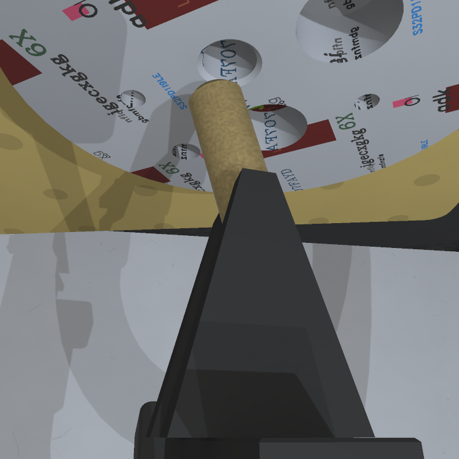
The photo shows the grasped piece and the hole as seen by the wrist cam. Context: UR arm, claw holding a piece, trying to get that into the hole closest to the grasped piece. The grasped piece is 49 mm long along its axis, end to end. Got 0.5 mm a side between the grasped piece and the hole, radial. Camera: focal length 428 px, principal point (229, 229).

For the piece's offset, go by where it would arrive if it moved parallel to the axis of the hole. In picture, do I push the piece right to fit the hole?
Yes
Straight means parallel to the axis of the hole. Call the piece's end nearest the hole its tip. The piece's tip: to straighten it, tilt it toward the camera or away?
Away, by 7°.
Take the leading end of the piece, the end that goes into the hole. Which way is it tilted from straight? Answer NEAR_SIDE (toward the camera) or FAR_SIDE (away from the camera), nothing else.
NEAR_SIDE
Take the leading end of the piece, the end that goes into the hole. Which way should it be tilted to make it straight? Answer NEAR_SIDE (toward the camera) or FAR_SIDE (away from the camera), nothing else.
FAR_SIDE
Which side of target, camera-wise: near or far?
Near.
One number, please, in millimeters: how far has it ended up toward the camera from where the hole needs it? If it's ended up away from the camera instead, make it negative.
+1.5 mm
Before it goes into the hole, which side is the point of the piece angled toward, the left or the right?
It's angled toward the left.
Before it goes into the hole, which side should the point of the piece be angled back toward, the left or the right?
It should be angled back toward the right.
